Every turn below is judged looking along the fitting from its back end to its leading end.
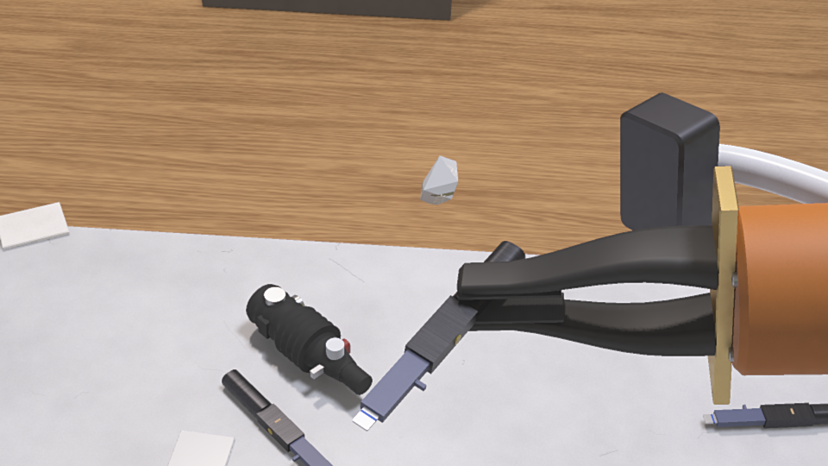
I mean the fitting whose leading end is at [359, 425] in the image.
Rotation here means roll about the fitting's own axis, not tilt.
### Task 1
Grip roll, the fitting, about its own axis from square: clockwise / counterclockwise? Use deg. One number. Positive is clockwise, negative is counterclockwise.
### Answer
-16.9
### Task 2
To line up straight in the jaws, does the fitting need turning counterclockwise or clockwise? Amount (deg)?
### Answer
clockwise, 16.9 degrees
